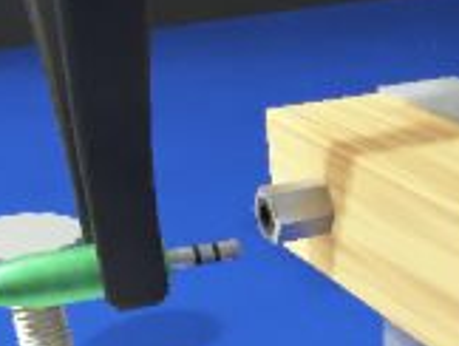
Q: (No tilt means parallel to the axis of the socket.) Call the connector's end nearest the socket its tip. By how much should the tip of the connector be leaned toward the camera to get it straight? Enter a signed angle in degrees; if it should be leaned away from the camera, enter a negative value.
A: -5°
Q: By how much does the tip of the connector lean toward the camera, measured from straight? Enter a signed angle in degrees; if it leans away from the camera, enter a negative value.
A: 5°
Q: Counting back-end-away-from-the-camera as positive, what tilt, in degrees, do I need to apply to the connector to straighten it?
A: -5 degrees
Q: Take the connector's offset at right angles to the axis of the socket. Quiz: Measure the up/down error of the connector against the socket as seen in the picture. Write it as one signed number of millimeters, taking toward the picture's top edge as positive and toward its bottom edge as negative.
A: -4.5 mm
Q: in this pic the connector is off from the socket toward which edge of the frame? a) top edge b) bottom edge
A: b
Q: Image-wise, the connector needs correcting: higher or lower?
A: Higher
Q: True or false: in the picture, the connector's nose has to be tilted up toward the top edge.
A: True
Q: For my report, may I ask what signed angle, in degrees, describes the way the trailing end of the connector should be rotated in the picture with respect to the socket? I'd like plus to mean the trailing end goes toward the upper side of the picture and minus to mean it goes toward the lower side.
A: -3°
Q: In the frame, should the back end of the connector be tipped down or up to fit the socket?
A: down
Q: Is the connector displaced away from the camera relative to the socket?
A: Yes
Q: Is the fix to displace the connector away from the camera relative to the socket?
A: No
